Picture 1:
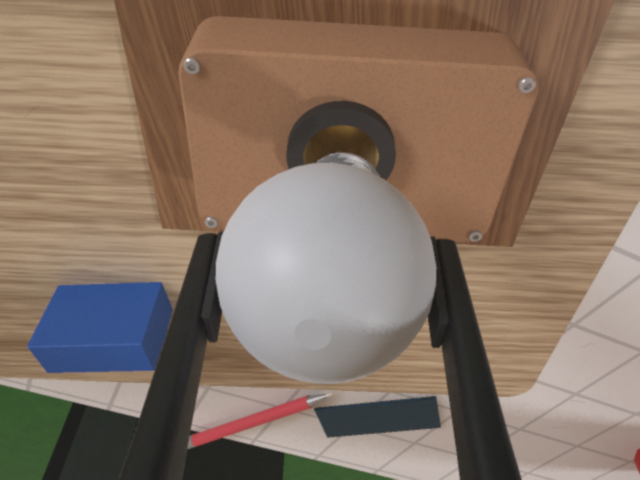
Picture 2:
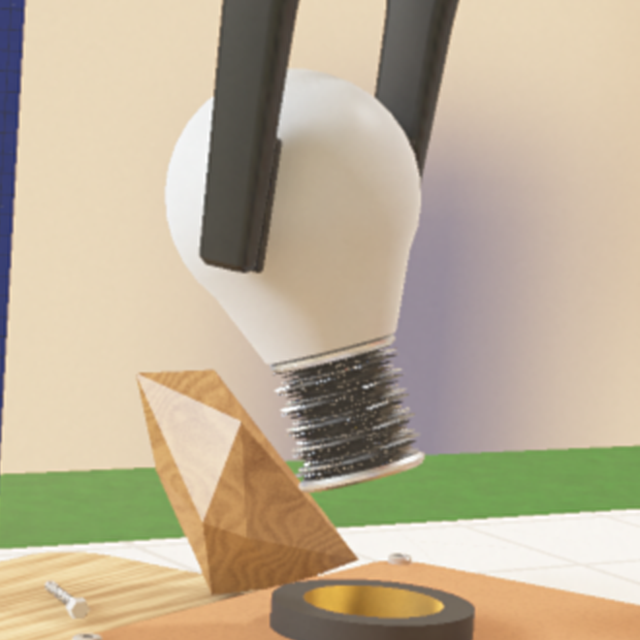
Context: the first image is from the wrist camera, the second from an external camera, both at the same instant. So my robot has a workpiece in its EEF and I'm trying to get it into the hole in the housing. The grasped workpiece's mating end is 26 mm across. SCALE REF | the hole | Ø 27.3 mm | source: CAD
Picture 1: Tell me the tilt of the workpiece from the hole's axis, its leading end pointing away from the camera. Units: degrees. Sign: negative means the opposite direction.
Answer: +18
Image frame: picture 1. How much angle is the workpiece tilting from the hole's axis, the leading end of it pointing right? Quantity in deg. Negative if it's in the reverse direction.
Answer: +4
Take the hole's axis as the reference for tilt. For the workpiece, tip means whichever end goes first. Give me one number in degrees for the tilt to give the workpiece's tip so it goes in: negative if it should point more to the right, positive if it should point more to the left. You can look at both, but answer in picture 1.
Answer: +4°
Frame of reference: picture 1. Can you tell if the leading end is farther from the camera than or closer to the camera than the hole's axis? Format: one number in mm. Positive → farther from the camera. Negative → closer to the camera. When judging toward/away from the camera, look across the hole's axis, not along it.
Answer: -4.4
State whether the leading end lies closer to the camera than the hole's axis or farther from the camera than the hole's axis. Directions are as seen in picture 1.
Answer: Closer
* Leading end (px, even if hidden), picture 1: [343, 189]
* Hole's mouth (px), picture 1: [340, 158]
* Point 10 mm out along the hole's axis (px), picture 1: [341, 174]
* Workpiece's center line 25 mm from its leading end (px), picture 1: [336, 218]
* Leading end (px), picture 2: [363, 476]
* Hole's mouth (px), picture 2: [373, 601]
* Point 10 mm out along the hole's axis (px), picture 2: [376, 550]
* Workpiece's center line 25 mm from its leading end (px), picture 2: [332, 352]
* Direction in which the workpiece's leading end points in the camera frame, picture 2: [0.24, 0.97, 0.03]
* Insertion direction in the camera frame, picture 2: [-0.07, 0.99, 0.11]
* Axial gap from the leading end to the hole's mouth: 24.0 mm
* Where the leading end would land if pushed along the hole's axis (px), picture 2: [354, 597]
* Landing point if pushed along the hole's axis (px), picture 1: [342, 148]
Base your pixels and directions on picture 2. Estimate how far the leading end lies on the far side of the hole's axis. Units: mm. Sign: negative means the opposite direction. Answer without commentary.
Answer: +2.5
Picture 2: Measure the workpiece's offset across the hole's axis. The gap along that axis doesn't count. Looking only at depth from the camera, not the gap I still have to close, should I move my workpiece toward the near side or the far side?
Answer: Toward the near side.
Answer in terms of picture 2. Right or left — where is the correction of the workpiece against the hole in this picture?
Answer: Right
